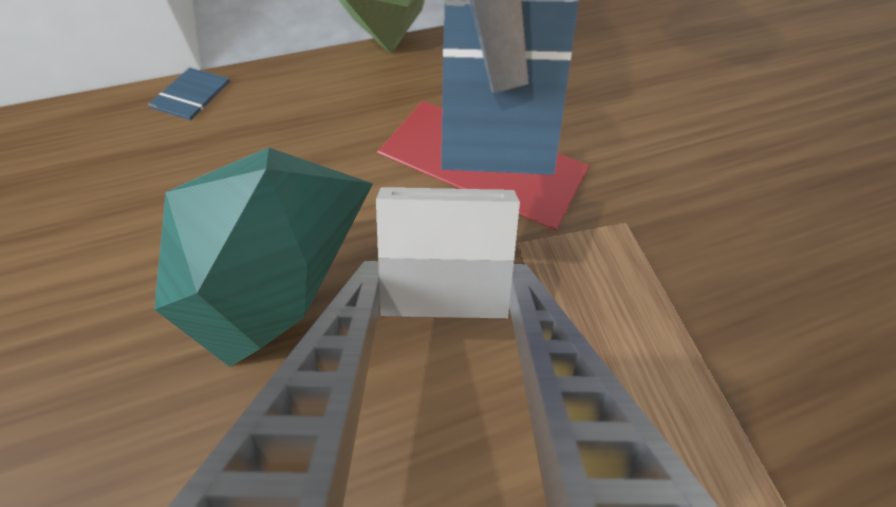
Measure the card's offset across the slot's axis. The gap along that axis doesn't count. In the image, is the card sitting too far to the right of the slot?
Yes
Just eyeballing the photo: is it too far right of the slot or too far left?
It's too far right.
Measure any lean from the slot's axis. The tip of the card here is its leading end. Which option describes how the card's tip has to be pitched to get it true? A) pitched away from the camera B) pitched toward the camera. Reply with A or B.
B
